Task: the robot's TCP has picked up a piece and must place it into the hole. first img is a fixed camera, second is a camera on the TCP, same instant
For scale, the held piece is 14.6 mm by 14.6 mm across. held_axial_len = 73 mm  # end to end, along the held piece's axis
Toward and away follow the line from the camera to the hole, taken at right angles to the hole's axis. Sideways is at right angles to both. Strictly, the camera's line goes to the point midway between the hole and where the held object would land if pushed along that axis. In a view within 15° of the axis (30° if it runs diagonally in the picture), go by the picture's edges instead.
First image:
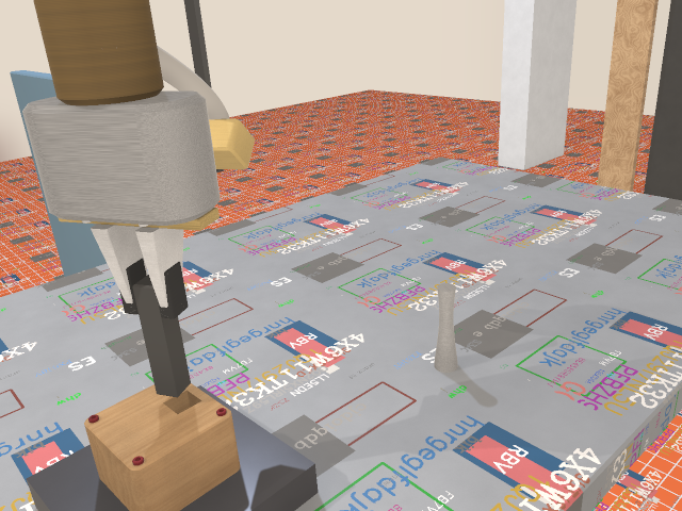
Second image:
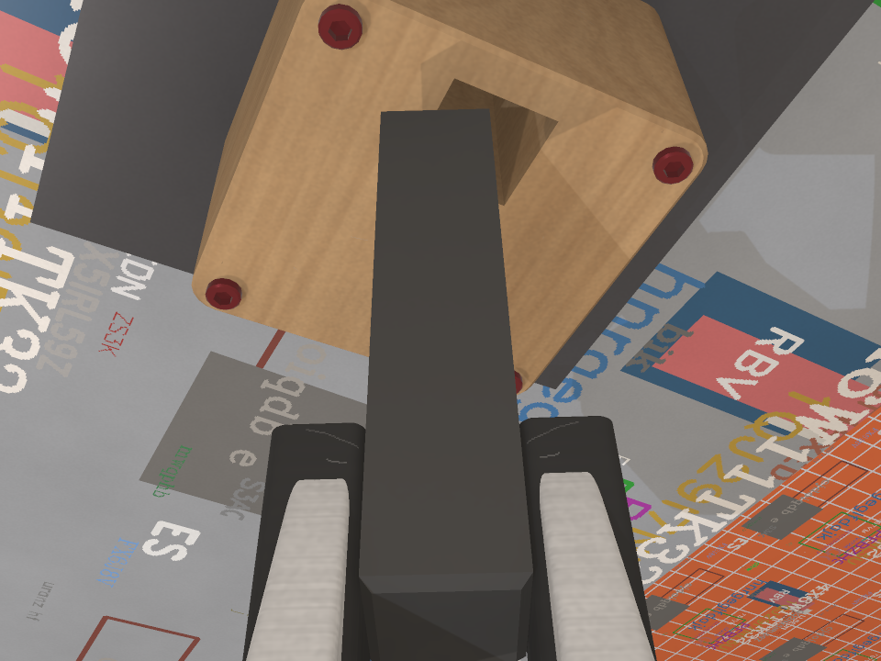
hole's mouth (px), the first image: (182, 401)
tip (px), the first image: (174, 389)
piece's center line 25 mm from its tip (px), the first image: (166, 354)
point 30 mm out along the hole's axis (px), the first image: (173, 359)
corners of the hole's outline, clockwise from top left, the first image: (162, 403), (187, 390), (202, 400), (177, 414)
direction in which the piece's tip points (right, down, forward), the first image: [0.06, 0.92, 0.40]
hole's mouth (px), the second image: (480, 145)
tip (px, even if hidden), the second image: (436, 151)
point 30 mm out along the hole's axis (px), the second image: (492, 282)
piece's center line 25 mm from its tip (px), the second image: (438, 268)
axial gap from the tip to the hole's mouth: 5.5 mm
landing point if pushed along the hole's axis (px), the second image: (435, 129)
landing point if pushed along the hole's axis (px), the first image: (175, 397)

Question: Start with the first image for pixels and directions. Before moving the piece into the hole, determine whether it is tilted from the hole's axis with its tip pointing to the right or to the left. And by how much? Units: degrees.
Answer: 0°

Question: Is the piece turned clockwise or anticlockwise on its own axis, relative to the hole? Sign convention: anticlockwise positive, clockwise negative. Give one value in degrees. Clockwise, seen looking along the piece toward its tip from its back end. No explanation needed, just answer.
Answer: 27

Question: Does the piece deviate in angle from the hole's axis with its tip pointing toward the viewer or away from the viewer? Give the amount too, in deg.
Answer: 0°

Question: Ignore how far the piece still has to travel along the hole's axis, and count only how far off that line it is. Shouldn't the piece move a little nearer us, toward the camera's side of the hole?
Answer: Yes

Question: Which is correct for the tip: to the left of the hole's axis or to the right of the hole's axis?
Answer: left

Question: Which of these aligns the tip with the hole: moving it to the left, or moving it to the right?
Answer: right
